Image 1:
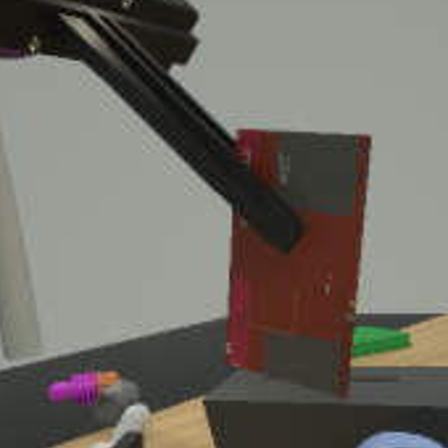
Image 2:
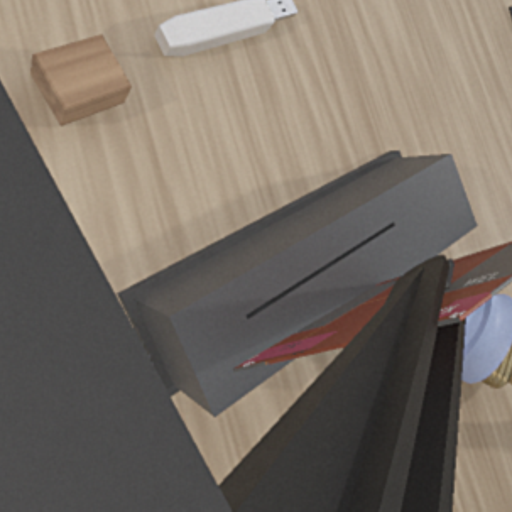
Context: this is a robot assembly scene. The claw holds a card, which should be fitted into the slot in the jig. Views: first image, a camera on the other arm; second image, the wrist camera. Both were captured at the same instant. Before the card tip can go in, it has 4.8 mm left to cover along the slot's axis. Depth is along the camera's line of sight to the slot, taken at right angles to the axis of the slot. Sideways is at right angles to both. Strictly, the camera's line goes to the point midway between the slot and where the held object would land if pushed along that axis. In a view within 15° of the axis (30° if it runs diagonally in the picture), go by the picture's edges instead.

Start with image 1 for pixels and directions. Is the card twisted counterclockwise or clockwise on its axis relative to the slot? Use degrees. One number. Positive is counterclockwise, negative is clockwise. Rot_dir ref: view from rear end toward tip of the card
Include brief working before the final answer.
Across its tip, its midline runs from [228, 364] to [343, 397]
Matched to the slot, that would run from [223, 366] to [348, 394]
So it's rolled about 8° clockwise
Final answer: -8
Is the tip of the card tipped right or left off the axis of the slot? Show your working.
Tip at [283, 379]
50 mm back along its center line: [292, 240]
If it were straight, that would be at [251, 246]
The difference has a component of 41.4 px right
At about 2.95 px/mm, that's 41.4 / 2.95 = 14.0 mm
Its rear end leans asin(14.0 / 50) = 16° that way, so its tip points left
Final answer: left
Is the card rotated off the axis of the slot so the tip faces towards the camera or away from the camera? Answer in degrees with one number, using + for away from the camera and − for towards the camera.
-4
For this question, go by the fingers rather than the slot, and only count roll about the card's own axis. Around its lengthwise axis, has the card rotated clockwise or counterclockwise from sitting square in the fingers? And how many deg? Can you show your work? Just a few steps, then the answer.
Across its tip, its midline runs from [228, 364] to [343, 397]
Square in the fingers, that would run from [223, 366] to [348, 394]
So it's rolled about 8° clockwise
Final answer: clockwise, 8 degrees
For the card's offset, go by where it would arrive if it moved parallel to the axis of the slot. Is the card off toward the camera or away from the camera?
toward the camera
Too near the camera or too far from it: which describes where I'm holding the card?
Too near the camera.
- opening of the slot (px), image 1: [327, 379]
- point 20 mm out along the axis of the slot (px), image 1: [316, 328]
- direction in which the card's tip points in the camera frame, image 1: [-0.06, 0.96, 0.26]
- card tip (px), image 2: [316, 321]
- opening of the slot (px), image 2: [328, 265]
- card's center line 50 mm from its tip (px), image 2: [427, 290]
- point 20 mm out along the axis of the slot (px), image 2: [361, 271]
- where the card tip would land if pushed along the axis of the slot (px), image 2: [308, 319]
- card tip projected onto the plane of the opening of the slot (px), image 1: [285, 392]
